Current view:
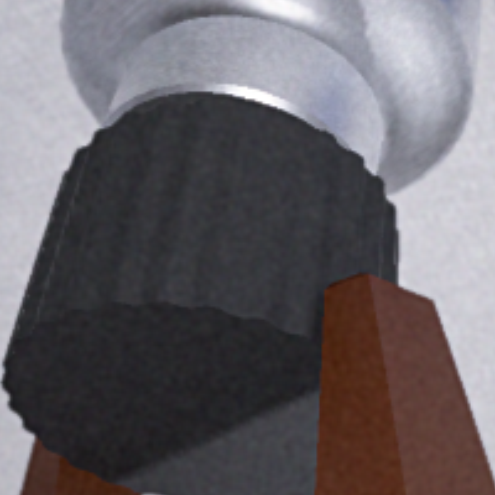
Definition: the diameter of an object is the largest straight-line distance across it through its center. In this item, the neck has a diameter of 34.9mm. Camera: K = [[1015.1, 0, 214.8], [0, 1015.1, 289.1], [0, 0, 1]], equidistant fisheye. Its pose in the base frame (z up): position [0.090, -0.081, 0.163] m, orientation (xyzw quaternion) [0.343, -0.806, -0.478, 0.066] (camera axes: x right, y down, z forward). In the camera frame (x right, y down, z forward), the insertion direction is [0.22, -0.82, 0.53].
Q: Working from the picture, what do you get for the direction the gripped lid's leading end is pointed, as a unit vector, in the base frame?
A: [0.02, 0.11, -0.99]
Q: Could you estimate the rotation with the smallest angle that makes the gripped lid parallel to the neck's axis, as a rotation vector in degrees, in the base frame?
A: [-6, 1, 0]
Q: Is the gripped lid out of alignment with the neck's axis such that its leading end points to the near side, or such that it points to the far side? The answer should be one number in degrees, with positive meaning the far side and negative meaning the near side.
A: 5
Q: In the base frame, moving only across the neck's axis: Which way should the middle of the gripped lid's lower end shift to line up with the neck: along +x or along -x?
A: +x
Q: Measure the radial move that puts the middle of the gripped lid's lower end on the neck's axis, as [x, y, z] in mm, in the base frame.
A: [0.9, 0.4, 0.0]
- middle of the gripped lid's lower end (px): [227, 228]
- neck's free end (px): [230, 188]
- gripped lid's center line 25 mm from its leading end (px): [195, 406]
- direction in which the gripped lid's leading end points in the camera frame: [0.14, -0.79, 0.60]
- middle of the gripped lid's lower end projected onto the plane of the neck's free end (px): [237, 191]
